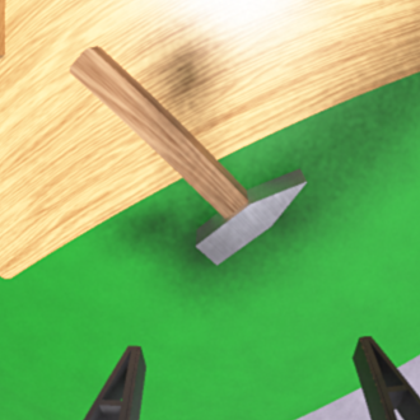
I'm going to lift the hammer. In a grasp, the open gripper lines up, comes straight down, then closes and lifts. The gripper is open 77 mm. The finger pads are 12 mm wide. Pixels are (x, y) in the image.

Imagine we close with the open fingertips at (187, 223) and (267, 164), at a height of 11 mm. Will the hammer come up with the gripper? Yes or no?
Yes
